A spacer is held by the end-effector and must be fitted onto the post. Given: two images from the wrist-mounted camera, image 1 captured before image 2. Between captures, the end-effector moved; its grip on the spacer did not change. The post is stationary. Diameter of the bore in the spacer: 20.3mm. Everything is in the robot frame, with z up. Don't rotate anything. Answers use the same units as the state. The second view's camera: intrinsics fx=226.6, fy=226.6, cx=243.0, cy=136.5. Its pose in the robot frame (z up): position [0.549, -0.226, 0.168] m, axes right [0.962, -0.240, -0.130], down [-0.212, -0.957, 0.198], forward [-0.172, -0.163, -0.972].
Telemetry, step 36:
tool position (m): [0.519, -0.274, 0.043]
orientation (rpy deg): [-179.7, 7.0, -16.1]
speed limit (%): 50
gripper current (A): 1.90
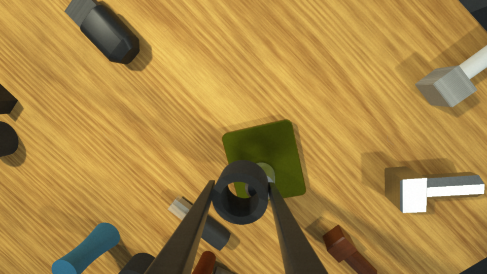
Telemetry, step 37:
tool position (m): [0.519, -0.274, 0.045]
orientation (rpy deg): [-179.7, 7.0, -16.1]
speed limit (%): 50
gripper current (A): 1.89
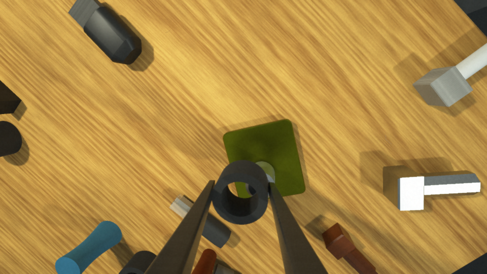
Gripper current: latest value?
1.89 A
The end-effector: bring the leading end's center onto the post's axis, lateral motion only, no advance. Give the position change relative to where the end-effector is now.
[0.008, -0.006, 0.000]
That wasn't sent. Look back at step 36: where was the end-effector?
[0.519, -0.274, 0.043]
